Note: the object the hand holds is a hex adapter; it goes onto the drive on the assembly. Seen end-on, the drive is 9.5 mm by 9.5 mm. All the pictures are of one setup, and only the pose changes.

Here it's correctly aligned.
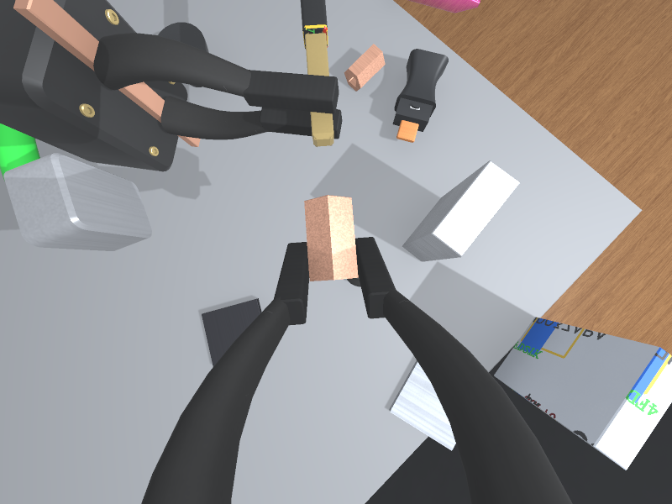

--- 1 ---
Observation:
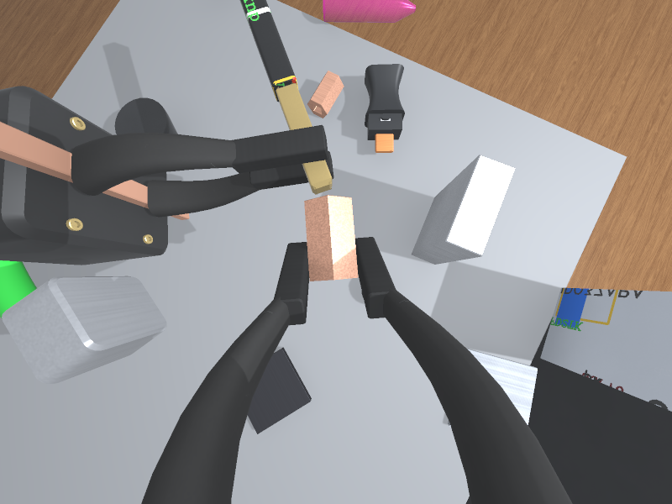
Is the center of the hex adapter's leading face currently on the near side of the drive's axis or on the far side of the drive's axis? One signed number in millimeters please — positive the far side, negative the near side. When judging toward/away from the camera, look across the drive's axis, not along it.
2.2

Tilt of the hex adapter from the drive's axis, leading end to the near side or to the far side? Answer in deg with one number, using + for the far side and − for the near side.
-2

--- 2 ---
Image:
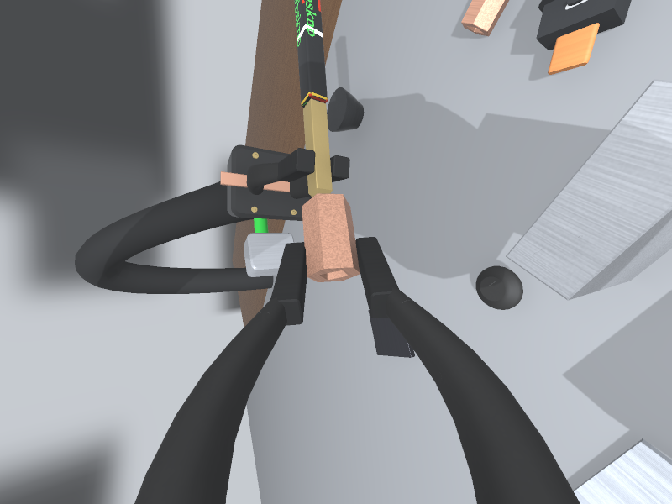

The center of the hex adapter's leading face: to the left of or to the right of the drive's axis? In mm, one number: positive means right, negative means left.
2.5

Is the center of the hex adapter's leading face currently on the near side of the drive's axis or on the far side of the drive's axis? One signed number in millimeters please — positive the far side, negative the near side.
-12.4

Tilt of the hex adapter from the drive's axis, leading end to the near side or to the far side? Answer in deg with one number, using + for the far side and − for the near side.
16

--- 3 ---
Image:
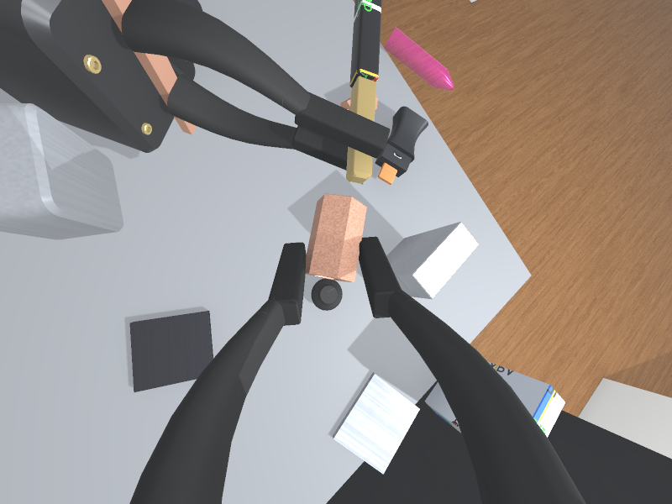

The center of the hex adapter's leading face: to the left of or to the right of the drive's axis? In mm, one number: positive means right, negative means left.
-7.1

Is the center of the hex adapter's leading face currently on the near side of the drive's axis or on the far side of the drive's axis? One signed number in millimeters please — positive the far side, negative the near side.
-3.2

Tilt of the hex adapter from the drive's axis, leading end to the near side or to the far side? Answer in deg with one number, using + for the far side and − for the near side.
2

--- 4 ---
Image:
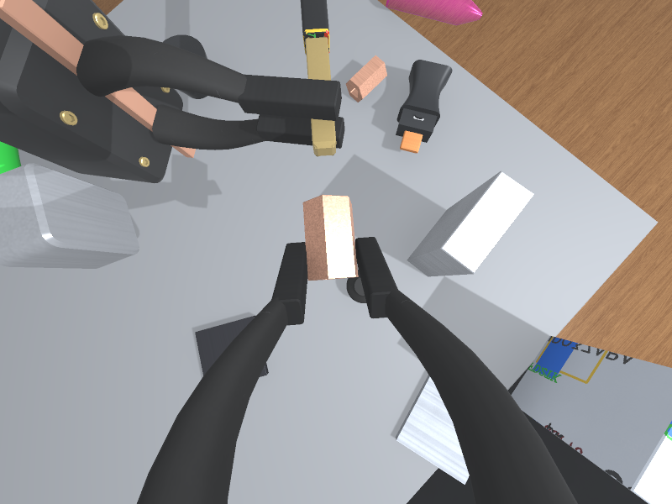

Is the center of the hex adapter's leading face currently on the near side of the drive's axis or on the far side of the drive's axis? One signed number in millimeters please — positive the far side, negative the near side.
9.9

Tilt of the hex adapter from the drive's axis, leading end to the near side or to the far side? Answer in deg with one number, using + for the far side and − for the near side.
0

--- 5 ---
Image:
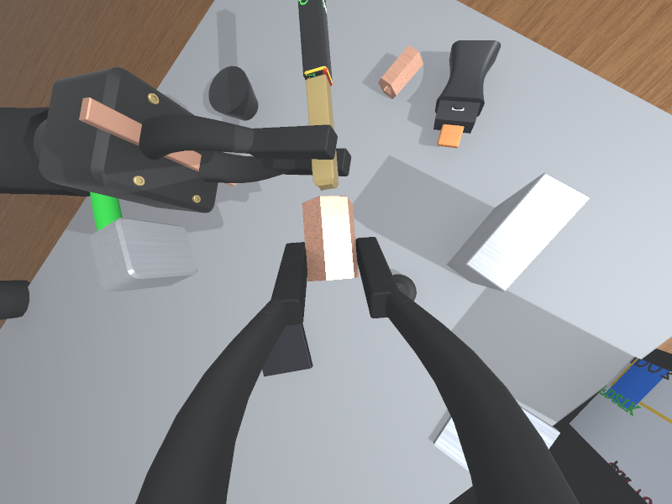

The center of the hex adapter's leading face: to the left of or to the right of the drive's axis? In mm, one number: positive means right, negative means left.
0.0

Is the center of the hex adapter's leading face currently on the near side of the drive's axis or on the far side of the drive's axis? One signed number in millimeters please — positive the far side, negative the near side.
0.1

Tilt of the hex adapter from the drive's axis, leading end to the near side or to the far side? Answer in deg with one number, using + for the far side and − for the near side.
0

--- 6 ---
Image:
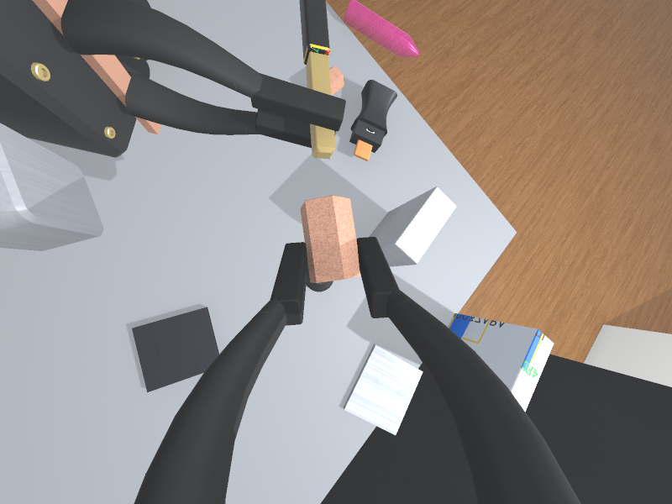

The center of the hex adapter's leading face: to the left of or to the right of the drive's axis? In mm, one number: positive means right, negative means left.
-1.4

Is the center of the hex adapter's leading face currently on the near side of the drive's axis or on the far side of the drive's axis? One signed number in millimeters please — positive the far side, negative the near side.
-8.0

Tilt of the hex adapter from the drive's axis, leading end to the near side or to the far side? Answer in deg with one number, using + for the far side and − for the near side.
-1

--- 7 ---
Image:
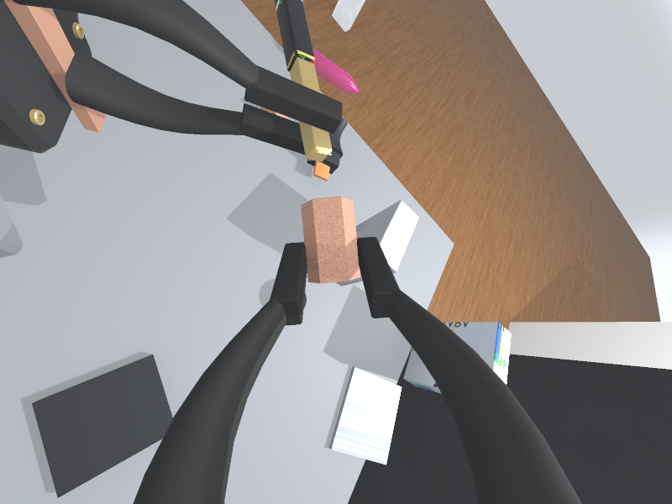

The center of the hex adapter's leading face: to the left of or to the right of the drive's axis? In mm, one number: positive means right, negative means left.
-0.7

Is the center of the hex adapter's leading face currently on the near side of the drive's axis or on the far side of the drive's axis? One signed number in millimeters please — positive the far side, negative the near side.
-2.3

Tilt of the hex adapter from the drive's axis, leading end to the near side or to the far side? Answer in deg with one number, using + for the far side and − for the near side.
-9
